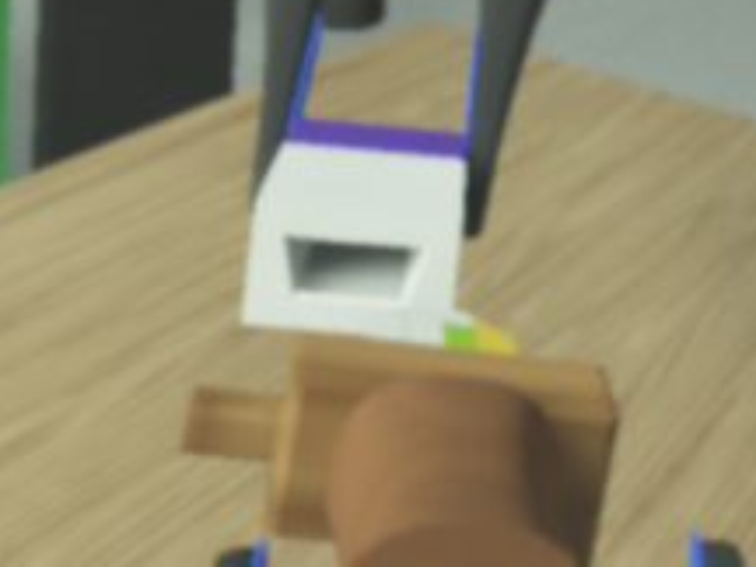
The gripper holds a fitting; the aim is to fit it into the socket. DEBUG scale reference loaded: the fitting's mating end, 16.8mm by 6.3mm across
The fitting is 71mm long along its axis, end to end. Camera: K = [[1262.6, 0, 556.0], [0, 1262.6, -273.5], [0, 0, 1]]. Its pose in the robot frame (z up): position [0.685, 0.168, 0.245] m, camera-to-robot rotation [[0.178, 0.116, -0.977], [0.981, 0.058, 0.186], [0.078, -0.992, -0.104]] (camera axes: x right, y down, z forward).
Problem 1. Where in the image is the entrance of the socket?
(352, 271)

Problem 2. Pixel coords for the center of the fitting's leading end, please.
(432, 318)

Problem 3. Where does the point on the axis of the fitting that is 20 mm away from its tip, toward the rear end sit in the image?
(439, 411)

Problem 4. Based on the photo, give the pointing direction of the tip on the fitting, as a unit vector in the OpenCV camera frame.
[-0.14, -0.03, 0.99]

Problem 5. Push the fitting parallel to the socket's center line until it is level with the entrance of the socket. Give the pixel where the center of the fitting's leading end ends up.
(436, 274)

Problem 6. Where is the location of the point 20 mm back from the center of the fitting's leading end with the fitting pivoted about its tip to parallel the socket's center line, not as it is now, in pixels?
(424, 407)

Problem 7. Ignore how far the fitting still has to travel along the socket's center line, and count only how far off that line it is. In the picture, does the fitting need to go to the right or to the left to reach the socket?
It needs to go to the left.

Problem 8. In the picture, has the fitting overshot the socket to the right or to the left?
It has overshot to the right.

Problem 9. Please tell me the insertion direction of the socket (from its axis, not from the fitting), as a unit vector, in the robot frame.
[-0.99, 0.13, -0.11]

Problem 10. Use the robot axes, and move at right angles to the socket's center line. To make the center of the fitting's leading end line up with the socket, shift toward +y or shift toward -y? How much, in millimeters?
11 mm -y

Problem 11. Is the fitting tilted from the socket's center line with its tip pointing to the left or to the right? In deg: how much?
5 degrees left

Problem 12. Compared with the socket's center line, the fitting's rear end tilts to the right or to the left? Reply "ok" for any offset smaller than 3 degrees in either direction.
right

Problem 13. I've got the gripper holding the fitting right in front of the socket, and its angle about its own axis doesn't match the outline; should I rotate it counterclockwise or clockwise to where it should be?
Rotate it 4° counterclockwise.

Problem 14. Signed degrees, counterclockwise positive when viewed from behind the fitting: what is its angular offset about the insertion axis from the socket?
-4

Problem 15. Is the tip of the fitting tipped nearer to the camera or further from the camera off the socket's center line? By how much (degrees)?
1 degree nearer

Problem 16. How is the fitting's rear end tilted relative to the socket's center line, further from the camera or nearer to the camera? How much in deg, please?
1 degree further

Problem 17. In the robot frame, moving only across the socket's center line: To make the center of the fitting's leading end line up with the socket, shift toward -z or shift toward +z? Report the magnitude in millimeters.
0 mm

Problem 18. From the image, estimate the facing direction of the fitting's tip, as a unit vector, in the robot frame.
[-0.99, 0.05, -0.09]
